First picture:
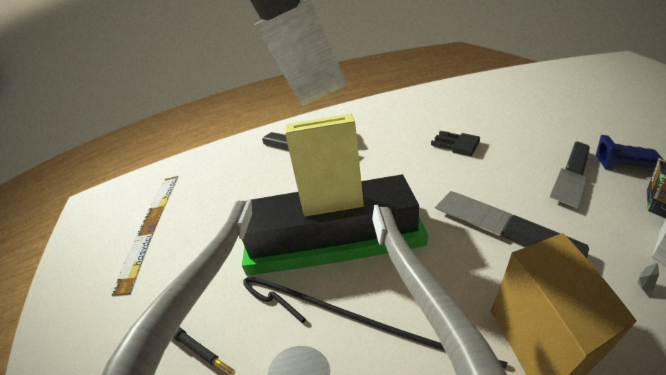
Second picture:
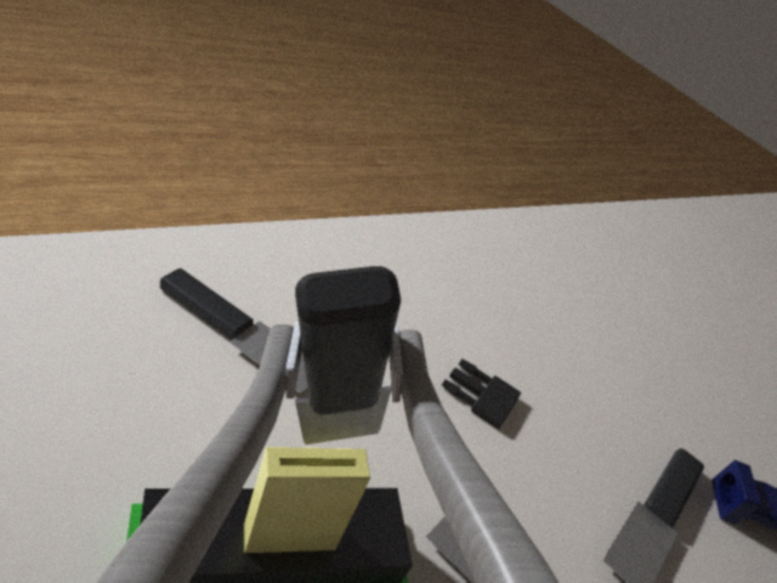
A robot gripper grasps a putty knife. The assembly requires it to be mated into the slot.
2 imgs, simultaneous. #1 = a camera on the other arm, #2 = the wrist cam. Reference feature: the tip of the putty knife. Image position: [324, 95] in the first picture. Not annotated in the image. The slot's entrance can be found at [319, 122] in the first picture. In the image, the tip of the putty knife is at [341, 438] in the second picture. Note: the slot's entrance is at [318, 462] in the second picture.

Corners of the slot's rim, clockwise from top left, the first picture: [293, 125], [344, 117], [345, 119], [293, 128]
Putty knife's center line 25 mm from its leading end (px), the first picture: [307, 61]
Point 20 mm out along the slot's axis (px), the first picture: [314, 89]
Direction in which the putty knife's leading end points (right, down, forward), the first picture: [0.33, 0.51, 0.80]
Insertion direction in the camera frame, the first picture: [0.13, 0.82, 0.56]
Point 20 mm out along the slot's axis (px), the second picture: [330, 431]
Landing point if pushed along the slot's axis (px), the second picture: [332, 462]
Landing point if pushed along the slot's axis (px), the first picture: [328, 121]

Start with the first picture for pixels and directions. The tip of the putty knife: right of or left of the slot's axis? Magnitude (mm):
5.2 mm right

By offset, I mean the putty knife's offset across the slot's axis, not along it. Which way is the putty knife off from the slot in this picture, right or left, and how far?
Right, 5.2 mm

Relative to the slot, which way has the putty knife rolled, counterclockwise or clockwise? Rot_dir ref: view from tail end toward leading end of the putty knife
Counterclockwise

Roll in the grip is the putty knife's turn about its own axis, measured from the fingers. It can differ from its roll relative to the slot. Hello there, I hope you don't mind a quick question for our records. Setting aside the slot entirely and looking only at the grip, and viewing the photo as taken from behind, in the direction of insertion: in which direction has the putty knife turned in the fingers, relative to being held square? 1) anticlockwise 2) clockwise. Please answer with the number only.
1

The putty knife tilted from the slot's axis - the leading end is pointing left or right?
Right

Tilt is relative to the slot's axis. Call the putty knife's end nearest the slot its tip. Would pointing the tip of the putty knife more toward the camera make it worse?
No

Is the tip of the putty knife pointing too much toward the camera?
No
